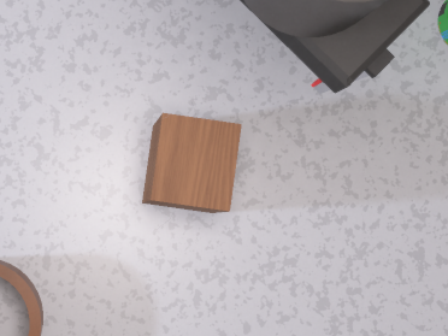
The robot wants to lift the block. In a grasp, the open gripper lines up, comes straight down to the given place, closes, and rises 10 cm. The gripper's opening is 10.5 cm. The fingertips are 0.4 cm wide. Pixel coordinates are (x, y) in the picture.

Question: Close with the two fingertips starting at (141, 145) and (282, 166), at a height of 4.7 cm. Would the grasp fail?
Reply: No
